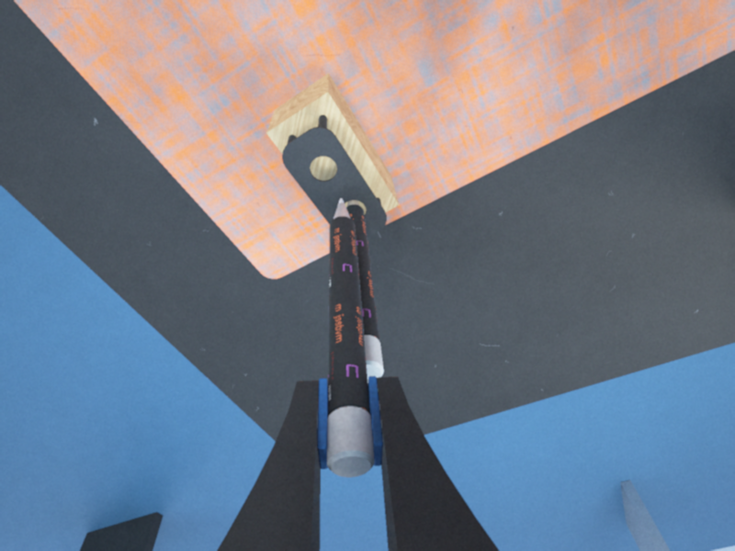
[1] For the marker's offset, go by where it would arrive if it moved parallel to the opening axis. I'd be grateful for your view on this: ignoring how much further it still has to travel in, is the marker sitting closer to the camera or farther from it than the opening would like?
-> farther
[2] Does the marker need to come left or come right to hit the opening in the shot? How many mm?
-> Left, 9.5 mm
